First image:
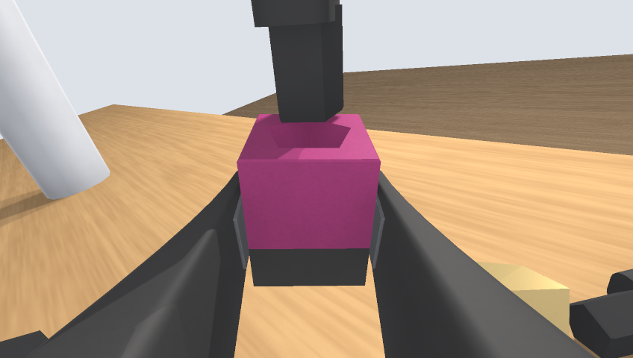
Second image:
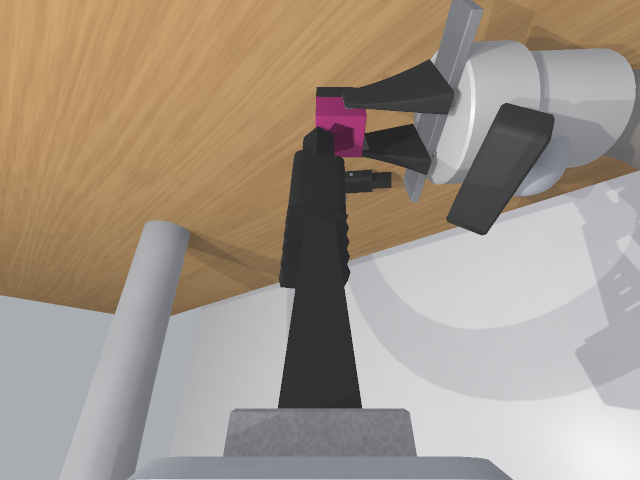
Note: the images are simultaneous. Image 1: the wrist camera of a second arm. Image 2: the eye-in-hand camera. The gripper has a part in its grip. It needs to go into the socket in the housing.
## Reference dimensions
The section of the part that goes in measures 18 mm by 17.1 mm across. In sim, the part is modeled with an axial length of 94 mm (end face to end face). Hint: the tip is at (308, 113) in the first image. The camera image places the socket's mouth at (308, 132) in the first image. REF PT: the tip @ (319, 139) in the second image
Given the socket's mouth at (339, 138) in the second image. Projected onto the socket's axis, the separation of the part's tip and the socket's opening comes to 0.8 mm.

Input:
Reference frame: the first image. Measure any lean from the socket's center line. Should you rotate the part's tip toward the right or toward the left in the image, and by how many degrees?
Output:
Toward the left, 4°
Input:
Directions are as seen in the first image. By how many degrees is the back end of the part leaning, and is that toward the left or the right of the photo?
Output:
4°, toward the left.
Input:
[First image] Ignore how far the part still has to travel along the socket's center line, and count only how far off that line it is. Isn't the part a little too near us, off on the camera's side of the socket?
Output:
No
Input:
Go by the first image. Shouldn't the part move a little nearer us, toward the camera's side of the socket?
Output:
Yes
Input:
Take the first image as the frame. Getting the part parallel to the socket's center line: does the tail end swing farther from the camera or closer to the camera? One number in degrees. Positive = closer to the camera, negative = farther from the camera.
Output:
1
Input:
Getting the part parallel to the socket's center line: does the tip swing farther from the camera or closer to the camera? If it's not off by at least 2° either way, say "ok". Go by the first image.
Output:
ok
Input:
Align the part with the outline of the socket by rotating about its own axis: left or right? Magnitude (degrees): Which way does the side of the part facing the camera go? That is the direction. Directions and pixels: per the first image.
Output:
right, 11°
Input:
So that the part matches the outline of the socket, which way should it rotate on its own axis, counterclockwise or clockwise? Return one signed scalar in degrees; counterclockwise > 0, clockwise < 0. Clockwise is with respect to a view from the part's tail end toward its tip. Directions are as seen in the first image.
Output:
11
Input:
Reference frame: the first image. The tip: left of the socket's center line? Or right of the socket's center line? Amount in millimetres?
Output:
left, 0.1 mm
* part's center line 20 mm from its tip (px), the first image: (302, 28)
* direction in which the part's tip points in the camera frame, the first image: [0.06, 0.87, 0.48]
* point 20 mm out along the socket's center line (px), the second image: (341, 159)
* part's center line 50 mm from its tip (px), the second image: (316, 204)
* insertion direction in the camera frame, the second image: [0.01, -0.78, 0.62]
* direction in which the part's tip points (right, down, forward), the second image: [0.03, -0.82, 0.57]
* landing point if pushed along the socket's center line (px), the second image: (319, 138)
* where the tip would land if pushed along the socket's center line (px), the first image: (308, 116)
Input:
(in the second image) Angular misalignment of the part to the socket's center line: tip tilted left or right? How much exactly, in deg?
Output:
right, 1°
